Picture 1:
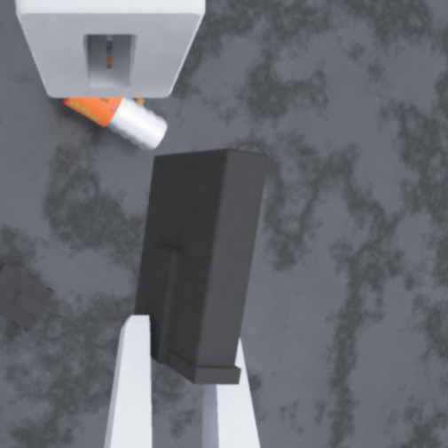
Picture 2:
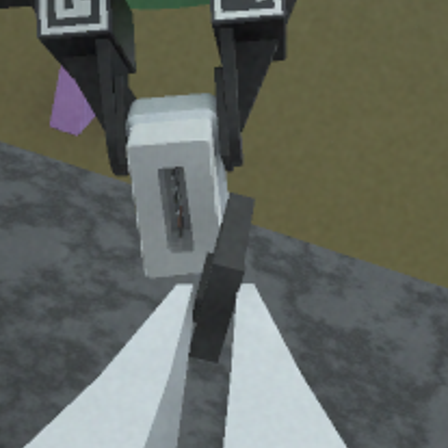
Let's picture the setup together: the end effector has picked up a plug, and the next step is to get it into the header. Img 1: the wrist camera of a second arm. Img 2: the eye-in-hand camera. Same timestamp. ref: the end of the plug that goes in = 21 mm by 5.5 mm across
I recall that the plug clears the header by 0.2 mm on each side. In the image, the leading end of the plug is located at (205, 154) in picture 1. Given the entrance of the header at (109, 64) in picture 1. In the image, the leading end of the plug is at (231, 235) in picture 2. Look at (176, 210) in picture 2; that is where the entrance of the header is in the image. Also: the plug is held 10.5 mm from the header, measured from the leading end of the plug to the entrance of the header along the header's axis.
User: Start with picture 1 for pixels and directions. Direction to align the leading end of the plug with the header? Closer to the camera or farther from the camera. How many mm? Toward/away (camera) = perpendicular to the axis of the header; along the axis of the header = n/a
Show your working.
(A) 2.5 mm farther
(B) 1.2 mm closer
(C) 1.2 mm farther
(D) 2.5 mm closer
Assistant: Picture 1: leading end at (205, 154), header at (109, 64)
Picture 2: leading end at (231, 235), header at (176, 210)
Let g be the gap along the axis, d the offset away from picture 1's camera, and s the offset to the right in picture 1
s ≈ 12.0 mm
In picture 1 it looks 10.5 mm out along the axis: 0.96 g + 0.27 d - 0.02 s = 10.5
In picture 2 it looks 3.8 mm out along the axis: 0.47 g + 0.84 d - 0.27 s = 3.8
Solving: g = 10.5 mm, d = 2.5 mm
=> D
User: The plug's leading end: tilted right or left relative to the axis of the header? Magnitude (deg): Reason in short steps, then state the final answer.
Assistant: Leading end at (205, 154)
20 mm back along its center line: (183, 310)
If it were straight, that would be at (202, 312)
The difference has a component of 18.5 px left
At about 7.66 px/mm, that's 18.5 / 7.66 = 2.4 mm
Its rear end leans asin(2.4 / 20) = 7° that way, so its leading end points right
=> 7° right
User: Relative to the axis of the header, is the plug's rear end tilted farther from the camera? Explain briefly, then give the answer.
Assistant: If it were straight, the plug would be seen about 82° from end-on
It's seen about 85° from end-on
Its rear end leans 85 - 82 = 3° farther from the camera, so its leading end points closer to the camera
=> yes
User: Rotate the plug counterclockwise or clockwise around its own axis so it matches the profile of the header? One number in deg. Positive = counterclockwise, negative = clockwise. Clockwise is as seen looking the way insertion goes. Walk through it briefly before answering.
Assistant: Across its leading end, its midline runs from (185, 151) to (224, 157)
Matched to the header, that would run from (183, 152) to (226, 157)
So it's rolled about 19° clockwise
=> 19
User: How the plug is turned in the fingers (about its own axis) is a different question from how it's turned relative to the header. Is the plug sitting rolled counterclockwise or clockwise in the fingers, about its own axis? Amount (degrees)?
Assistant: 15° clockwise
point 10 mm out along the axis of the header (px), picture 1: (109, 149)
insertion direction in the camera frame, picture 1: [0.00, -0.99, -0.12]
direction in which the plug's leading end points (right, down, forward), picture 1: [0.12, -0.98, -0.19]
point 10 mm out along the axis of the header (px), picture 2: (173, 233)
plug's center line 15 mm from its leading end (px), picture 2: (222, 277)
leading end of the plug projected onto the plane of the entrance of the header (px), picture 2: (231, 212)
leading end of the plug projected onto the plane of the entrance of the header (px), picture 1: (206, 68)
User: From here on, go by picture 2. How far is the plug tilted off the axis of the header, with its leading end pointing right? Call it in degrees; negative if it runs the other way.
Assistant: 6
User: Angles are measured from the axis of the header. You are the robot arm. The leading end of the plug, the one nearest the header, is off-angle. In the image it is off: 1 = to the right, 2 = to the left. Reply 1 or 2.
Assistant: 1
